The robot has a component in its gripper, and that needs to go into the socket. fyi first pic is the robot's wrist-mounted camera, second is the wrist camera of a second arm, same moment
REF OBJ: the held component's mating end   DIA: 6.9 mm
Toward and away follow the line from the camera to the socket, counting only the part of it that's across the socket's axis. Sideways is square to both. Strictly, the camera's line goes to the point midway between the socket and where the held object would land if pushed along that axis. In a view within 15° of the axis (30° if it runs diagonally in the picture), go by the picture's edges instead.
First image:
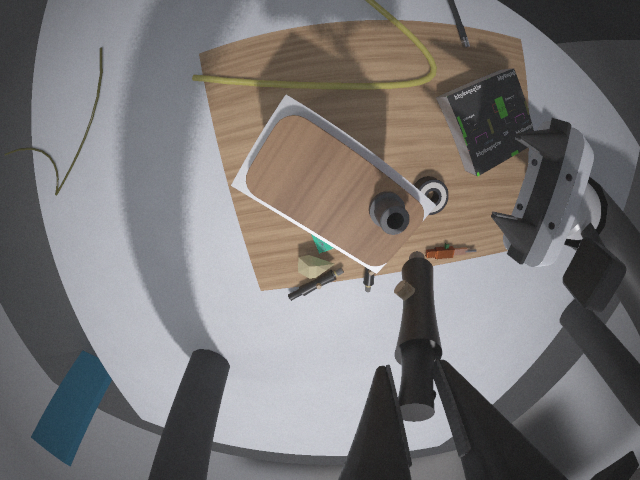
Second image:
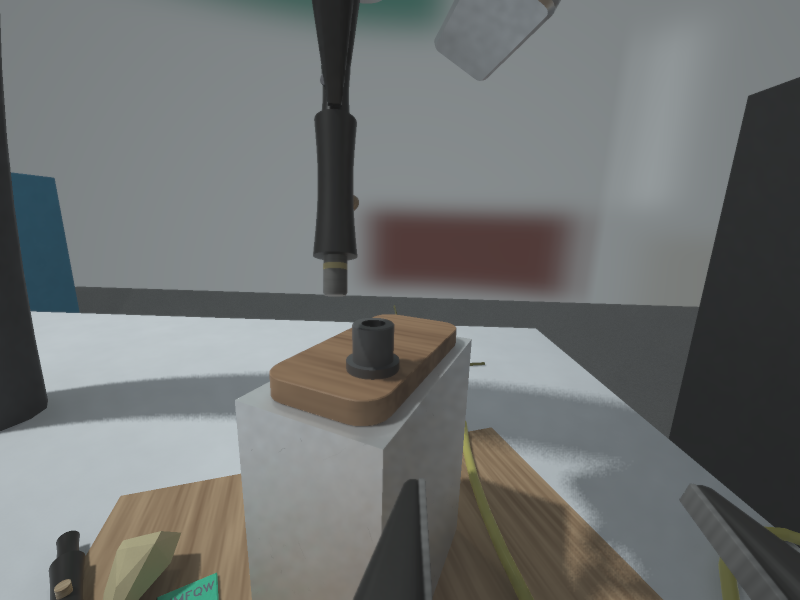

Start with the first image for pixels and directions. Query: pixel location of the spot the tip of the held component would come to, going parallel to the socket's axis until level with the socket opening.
(408, 245)
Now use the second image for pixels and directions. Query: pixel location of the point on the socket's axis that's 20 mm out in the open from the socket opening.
(374, 261)
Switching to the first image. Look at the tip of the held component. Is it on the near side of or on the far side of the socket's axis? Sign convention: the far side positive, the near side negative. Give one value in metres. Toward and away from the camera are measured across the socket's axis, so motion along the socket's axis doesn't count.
+0.014
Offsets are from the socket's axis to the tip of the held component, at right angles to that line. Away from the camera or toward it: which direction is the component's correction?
Toward the camera.
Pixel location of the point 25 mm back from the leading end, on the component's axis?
(418, 292)
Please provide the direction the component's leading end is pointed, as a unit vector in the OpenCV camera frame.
[0.32, -0.43, 0.84]
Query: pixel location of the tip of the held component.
(416, 257)
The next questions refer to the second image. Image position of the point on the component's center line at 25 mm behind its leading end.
(335, 211)
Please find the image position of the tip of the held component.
(335, 295)
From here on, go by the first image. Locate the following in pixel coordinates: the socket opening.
(395, 221)
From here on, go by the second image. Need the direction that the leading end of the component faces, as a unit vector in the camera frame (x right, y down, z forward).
[0.01, 1.00, -0.09]
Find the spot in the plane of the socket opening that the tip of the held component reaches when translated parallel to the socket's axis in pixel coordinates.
(335, 332)
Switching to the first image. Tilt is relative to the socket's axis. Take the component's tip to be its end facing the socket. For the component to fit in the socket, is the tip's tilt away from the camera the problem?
Yes
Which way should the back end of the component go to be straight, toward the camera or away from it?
Away from the camera, by 12°.
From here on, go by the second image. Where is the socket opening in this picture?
(373, 323)
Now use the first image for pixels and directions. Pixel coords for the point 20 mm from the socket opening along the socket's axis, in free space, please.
(410, 242)
